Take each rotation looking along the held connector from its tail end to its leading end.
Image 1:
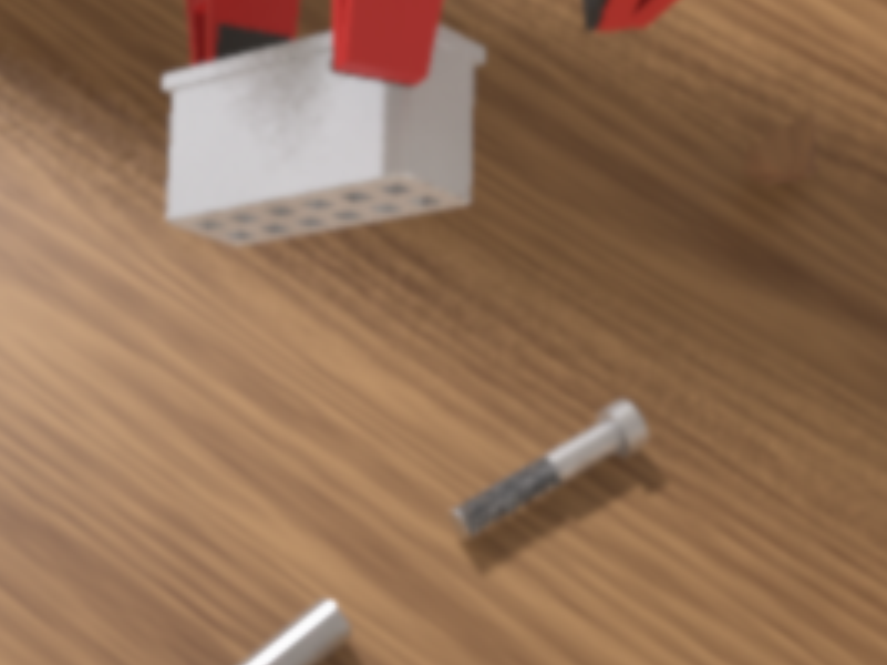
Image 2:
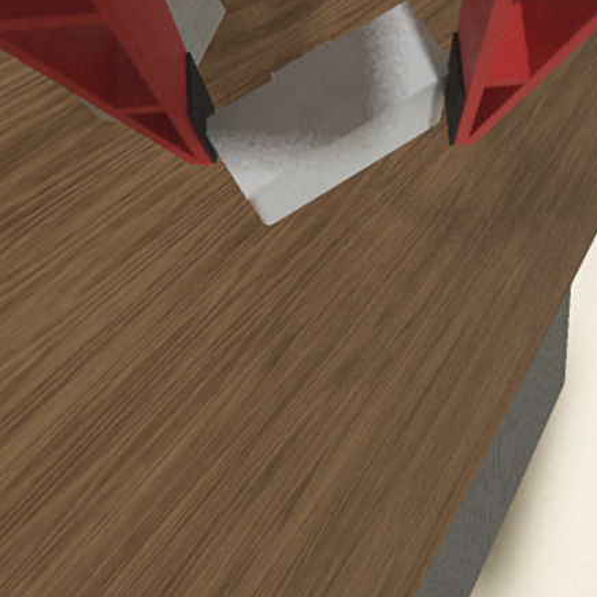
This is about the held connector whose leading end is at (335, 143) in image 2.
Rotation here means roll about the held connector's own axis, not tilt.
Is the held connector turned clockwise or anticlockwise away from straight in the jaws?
Anticlockwise

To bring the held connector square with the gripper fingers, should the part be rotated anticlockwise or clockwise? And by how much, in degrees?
Clockwise, 28 degrees
